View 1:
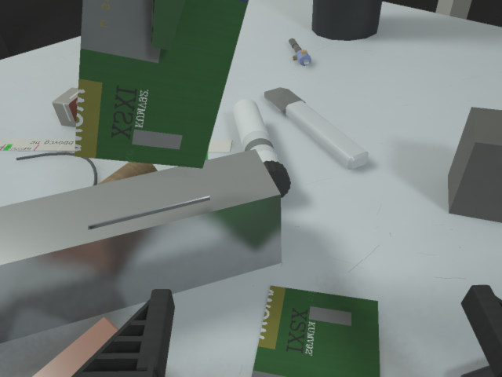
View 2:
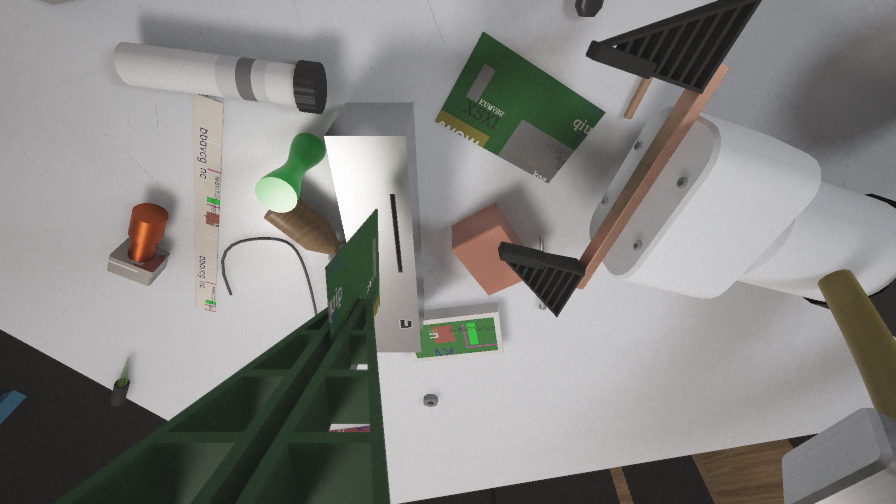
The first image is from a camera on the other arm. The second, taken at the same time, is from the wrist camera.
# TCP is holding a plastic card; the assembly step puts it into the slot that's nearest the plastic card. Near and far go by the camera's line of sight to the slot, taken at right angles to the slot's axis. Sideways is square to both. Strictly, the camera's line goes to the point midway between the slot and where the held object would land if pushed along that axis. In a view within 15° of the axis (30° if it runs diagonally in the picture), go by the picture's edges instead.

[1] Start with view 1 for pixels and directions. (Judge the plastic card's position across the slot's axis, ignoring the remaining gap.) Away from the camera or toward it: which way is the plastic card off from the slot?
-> away
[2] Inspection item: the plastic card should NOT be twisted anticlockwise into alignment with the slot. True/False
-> False
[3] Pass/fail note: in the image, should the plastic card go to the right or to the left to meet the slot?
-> To the left
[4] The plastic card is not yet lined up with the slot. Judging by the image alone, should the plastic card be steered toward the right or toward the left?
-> Toward the left
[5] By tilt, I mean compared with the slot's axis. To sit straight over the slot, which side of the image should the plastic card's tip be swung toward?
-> Right
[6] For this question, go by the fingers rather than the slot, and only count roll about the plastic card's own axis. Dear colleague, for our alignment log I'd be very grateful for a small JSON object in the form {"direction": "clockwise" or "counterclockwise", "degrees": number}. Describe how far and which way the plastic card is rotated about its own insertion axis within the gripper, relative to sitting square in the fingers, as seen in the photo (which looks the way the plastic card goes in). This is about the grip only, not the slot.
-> {"direction": "clockwise", "degrees": 2}
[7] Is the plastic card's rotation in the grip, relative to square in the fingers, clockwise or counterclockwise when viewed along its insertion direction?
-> Clockwise
